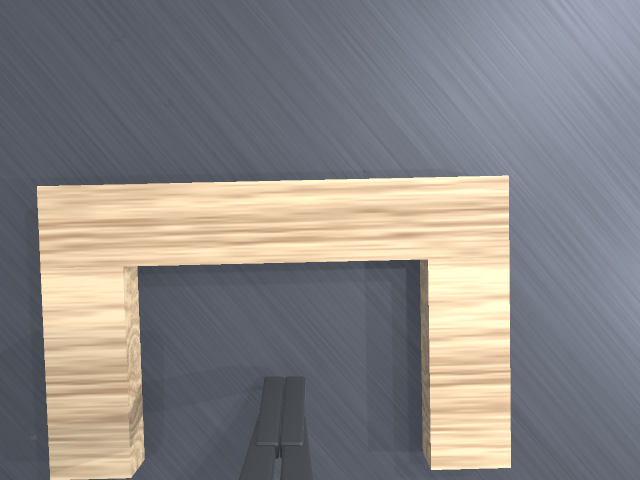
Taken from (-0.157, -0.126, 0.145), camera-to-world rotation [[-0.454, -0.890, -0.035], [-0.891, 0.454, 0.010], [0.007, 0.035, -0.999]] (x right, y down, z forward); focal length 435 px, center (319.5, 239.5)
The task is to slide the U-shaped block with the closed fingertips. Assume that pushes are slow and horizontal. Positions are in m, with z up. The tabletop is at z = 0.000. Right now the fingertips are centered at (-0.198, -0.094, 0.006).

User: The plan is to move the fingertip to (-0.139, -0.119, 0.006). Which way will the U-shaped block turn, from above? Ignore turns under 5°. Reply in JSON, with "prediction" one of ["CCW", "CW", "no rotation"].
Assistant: {"prediction": "no rotation"}

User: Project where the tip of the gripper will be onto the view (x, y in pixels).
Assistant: (271, 184)

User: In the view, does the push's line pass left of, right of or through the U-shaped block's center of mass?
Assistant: Through it
